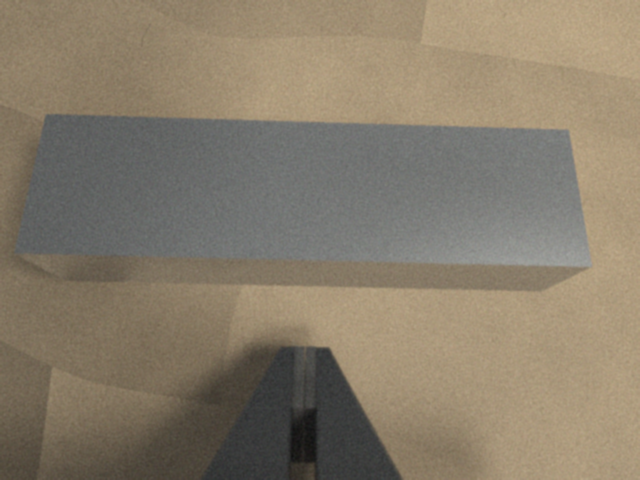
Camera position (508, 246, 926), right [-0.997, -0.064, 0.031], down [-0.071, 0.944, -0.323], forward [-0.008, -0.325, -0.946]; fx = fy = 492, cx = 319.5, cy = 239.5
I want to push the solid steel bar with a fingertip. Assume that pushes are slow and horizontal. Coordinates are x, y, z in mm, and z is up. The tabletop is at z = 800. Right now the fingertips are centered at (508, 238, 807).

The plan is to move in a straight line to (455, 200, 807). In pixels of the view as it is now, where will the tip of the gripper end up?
(518, 235)

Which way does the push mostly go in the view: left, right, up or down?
right

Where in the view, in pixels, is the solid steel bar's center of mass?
(308, 207)

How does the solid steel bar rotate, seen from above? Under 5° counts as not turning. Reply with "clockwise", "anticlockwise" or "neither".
anticlockwise
